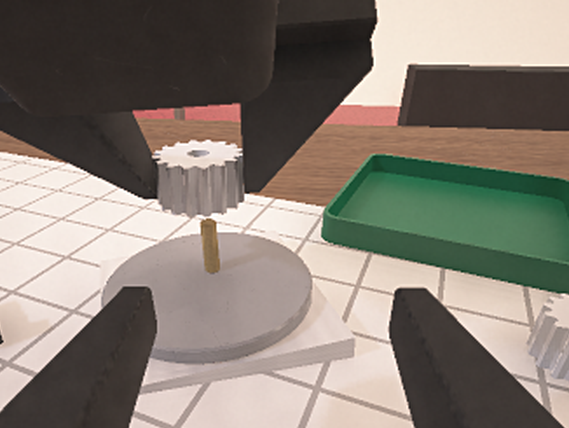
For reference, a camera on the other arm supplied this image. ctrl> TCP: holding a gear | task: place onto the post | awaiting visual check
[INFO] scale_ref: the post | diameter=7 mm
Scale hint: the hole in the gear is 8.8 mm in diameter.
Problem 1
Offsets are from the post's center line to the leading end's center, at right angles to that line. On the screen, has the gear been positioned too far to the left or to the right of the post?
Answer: It has been positioned too far to the left.
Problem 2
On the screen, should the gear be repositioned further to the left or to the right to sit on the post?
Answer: It should be repositioned further to the right.
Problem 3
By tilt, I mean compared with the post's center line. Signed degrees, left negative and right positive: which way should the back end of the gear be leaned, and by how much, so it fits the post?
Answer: -2°
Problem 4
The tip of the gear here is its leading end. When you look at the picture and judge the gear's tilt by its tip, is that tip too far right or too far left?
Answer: The tip is too far left.
